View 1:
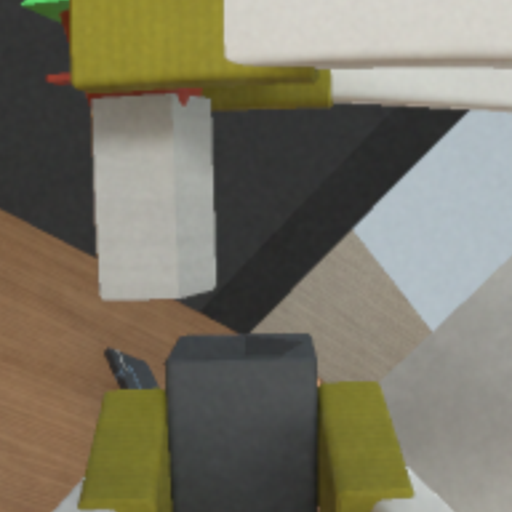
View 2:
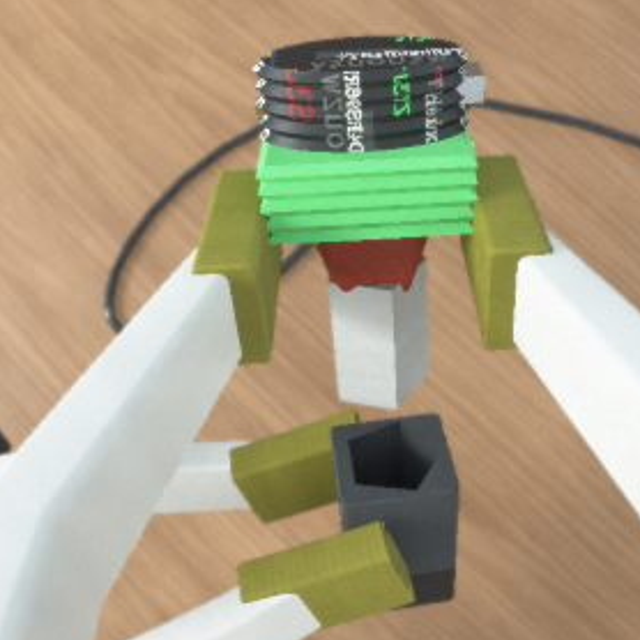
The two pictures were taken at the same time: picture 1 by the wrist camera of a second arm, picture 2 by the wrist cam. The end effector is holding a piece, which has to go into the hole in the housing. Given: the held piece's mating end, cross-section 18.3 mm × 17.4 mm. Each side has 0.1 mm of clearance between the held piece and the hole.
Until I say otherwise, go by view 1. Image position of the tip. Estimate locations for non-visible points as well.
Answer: (151, 292)

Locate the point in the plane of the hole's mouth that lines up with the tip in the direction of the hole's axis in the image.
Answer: (154, 348)

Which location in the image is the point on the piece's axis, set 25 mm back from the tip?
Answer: (145, 123)

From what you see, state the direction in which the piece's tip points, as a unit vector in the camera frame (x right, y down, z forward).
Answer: [0.03, 0.97, 0.24]

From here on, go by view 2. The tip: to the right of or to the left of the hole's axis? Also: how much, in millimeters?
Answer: left, 1.8 mm

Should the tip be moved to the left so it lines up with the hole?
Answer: no

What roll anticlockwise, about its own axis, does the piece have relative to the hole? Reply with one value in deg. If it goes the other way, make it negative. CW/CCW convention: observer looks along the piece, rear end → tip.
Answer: -6

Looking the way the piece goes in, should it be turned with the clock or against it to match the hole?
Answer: Against it

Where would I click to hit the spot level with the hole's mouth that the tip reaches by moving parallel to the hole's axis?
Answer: (380, 409)

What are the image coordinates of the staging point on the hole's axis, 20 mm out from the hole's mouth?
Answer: (388, 380)

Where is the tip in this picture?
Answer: (379, 379)

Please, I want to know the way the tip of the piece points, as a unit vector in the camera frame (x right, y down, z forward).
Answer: [0.05, 0.87, 0.48]

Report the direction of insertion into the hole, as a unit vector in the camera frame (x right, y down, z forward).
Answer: [0.05, 0.87, 0.48]

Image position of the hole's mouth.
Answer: (392, 456)

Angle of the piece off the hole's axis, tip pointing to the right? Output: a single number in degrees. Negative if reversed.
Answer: 0

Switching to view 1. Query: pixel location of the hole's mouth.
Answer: (242, 346)

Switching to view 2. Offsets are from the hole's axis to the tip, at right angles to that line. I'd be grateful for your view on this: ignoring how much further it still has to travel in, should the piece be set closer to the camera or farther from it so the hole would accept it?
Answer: closer

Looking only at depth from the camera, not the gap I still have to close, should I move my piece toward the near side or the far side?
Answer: Toward the near side.
